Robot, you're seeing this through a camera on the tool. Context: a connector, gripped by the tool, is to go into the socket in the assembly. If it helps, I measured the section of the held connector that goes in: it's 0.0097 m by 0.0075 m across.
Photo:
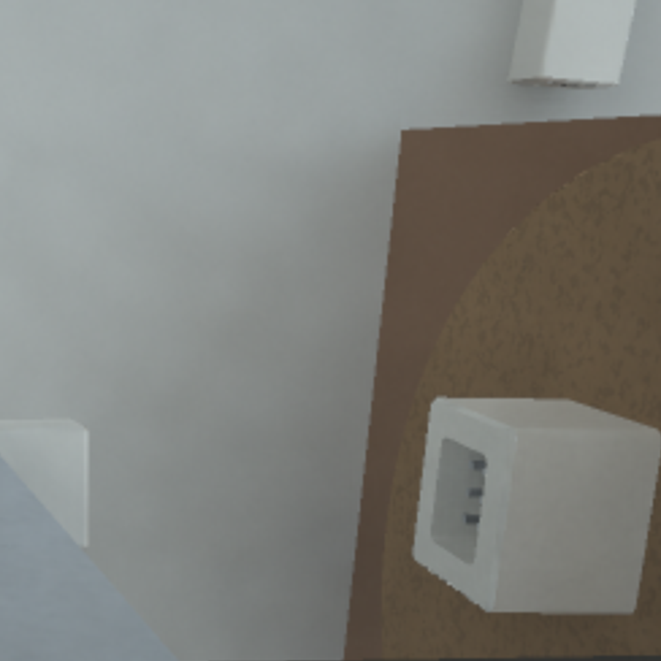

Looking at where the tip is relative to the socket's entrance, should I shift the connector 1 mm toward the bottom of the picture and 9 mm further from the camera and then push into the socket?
Not yet. Twist the connector 7° clockwise, as seen from its tail end. Then make that move, and guide it straight in.
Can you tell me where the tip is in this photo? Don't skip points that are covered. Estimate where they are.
[80, 481]
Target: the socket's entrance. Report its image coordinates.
[457, 499]
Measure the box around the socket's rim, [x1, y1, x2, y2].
[429, 435, 488, 568]
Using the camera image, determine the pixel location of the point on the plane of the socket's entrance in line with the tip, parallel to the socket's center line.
[512, 488]
